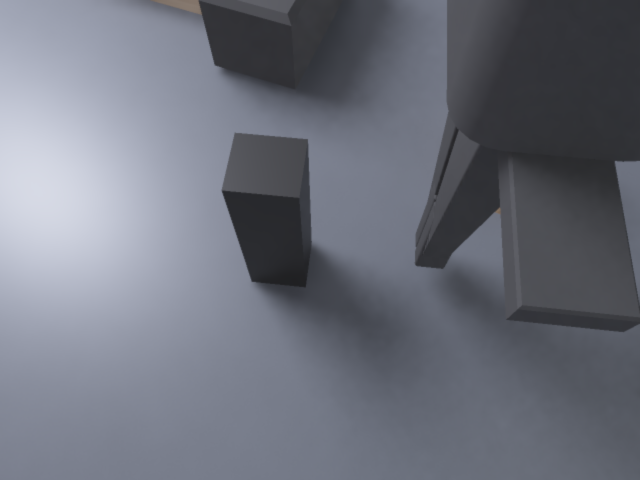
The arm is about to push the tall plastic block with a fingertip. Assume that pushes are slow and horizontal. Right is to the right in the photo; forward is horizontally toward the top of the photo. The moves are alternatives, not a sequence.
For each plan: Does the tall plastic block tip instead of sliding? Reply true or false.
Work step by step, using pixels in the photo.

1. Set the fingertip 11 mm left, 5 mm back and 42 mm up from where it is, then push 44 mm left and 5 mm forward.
Center of mass: [275, 221]
Path: [421, 210] to [284, 197]
The push is 53 mm up, and the edge of the base is 11 mm past the center of mass.
Tipping takes table friction over about 0.2, and most tables have more.
Answer: true

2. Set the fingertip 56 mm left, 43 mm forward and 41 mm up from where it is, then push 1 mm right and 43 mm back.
Center of mass: [275, 221]
Path: [286, 96] to [284, 199]
The push is 53 mm up, and the edge of the base is 10 mm past the center of mass.
Tipping takes table friction over about 0.2, and most tables have more.
Answer: true
